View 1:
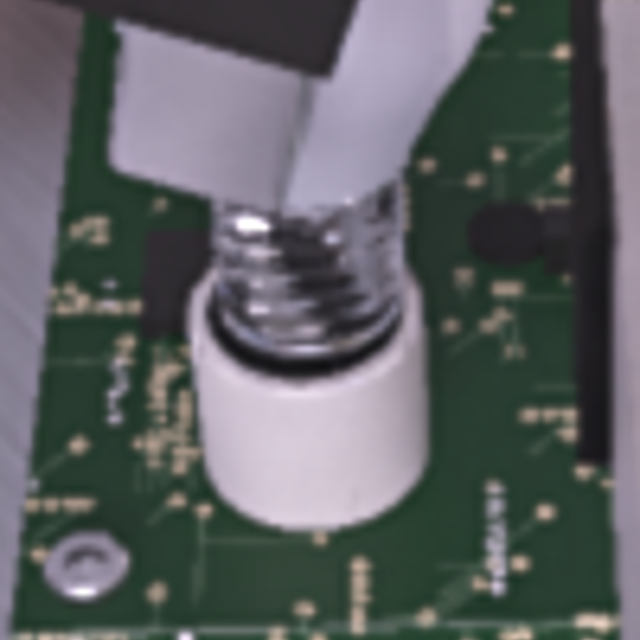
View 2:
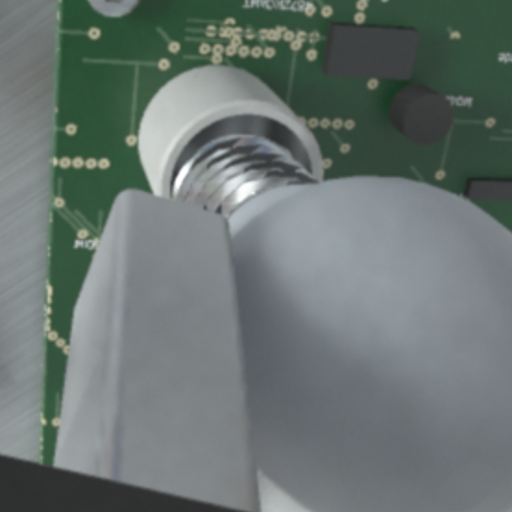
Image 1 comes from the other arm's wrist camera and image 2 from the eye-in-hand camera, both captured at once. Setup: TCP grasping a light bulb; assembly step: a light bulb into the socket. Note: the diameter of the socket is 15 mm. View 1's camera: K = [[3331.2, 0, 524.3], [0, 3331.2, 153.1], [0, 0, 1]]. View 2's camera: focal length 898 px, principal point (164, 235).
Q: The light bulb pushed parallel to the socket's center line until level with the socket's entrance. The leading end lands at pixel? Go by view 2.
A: (230, 189)

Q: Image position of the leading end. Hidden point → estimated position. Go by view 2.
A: (234, 195)

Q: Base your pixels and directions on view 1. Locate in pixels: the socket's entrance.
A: (305, 307)

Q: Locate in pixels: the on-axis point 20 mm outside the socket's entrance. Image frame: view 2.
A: (297, 270)

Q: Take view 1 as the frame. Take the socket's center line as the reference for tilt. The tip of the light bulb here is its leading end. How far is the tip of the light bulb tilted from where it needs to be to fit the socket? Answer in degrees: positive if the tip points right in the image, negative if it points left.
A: -2°

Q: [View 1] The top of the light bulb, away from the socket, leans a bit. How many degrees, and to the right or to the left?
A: 2° to the right

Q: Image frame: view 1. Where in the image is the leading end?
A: (311, 301)

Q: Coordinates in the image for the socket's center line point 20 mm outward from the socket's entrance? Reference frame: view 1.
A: (288, 108)

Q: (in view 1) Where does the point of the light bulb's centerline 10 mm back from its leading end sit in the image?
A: (308, 194)

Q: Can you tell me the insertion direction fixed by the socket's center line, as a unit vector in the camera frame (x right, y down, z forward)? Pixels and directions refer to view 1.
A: [0.02, 0.74, 0.68]

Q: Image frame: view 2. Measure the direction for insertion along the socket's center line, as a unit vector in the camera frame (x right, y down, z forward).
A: [-0.15, -0.41, 0.90]

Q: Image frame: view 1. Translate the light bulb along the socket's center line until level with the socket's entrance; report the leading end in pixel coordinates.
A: (312, 318)

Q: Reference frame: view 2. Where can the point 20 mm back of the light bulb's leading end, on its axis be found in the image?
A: (311, 292)

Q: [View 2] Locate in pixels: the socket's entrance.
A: (241, 184)

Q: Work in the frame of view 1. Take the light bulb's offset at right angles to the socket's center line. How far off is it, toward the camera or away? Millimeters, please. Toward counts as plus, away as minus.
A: +1 mm

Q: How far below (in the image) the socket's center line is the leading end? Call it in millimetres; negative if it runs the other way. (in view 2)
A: 0

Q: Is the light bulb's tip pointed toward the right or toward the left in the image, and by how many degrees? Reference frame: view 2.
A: Toward the left, 6°

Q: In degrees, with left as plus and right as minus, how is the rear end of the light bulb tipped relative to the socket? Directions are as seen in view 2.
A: -6°
